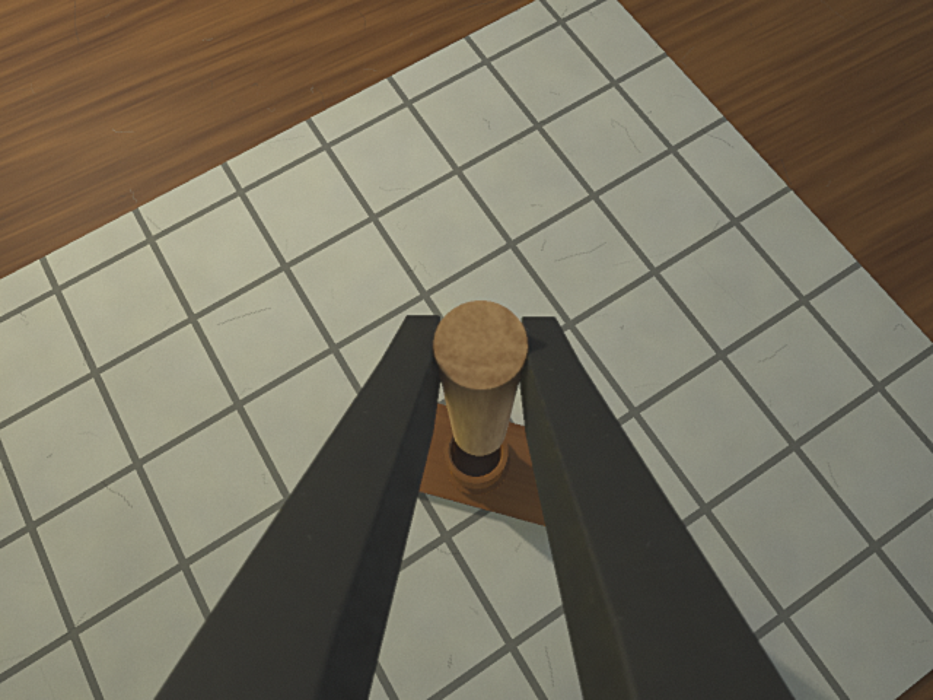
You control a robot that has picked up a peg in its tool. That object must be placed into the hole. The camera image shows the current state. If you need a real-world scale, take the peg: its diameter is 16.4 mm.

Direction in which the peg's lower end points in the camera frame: [0.02, 0.30, 0.95]
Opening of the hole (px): (476, 450)
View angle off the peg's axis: 10.1°

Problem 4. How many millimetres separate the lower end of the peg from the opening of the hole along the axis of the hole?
Unclear from nearly end-on: roughly 21 to 45 mm. A side view would help.
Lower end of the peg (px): (479, 428)
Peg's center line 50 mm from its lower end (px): (479, 389)

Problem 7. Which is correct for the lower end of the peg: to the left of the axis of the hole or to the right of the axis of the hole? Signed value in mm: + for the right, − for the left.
1.1
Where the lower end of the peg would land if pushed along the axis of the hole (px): (479, 449)

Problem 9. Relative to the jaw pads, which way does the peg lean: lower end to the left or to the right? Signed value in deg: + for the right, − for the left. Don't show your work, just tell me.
0.0
